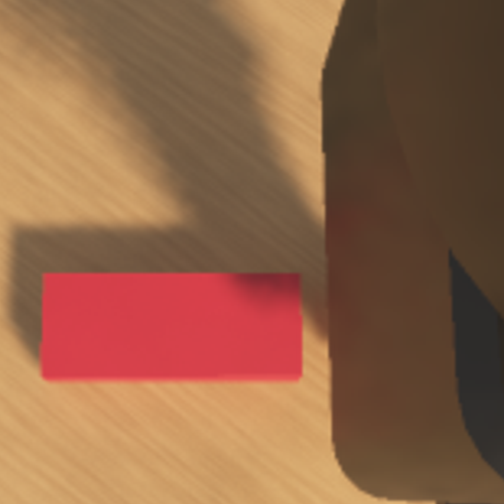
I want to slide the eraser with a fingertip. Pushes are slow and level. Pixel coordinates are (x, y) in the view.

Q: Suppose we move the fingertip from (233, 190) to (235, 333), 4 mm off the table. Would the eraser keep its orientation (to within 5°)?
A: No.
